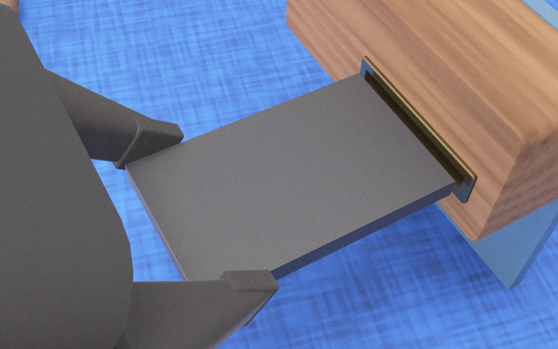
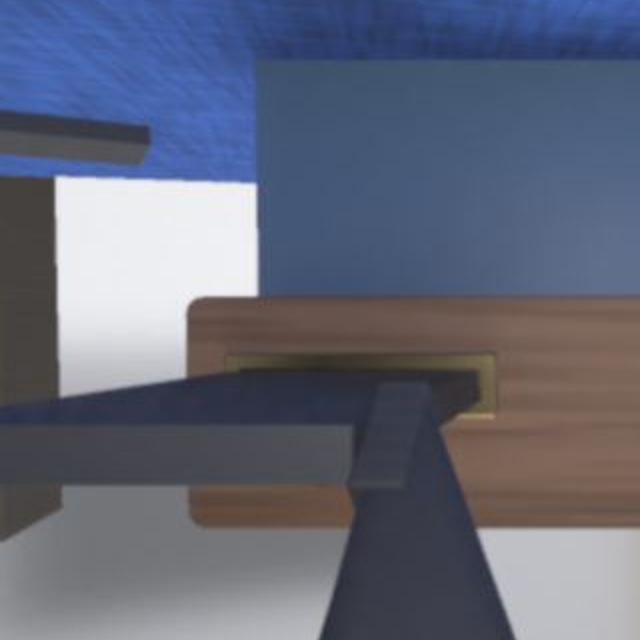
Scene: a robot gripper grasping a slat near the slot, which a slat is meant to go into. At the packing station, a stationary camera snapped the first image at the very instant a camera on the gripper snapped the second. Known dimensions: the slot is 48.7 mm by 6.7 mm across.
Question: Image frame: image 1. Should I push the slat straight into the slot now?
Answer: Yes. It's lined up and straight, so guide it straight in.
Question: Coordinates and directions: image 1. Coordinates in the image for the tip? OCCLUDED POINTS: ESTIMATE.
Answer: x=402, y=130
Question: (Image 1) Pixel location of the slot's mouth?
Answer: x=410, y=127
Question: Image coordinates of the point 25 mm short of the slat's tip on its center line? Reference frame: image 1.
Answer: x=332, y=161
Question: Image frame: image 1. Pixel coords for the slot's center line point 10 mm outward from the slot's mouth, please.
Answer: x=382, y=139
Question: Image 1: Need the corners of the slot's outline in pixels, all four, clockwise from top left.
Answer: x=366, y=69, x=464, y=177, x=458, y=191, x=363, y=84
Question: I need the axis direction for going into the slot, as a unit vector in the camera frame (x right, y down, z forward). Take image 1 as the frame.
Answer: [0.87, -0.38, 0.33]
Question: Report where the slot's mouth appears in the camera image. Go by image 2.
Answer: x=360, y=385
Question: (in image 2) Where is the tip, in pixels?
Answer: x=355, y=386
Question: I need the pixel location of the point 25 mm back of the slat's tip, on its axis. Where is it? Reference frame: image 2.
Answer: x=308, y=400
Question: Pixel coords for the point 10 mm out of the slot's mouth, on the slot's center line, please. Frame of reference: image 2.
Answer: x=343, y=389
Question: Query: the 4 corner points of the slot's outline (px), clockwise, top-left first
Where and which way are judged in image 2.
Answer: x=238, y=368, x=480, y=368, x=481, y=401, x=239, y=401
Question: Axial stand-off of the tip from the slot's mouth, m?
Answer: 0.0028 m
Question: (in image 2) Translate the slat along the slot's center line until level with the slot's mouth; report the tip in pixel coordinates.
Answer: x=359, y=385
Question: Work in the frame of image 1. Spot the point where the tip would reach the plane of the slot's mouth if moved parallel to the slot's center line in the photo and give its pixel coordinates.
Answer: x=410, y=127
